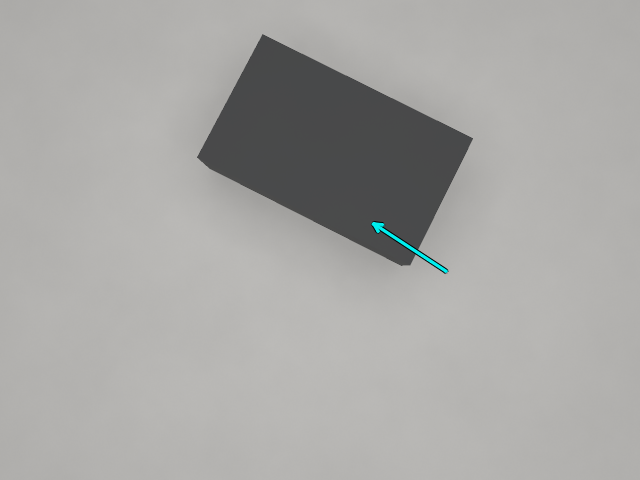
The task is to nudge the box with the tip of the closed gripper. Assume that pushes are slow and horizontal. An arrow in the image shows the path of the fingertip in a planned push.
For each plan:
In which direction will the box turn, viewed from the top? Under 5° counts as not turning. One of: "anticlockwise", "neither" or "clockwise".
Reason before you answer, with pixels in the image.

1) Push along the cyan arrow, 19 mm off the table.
Center of mass: [334, 154]
Path: [446, 271] to [373, 223]
Looking along the push, its line passes 22 mm left of the center of mass.
Pushing on the left turns it clockwise.
Answer: clockwise
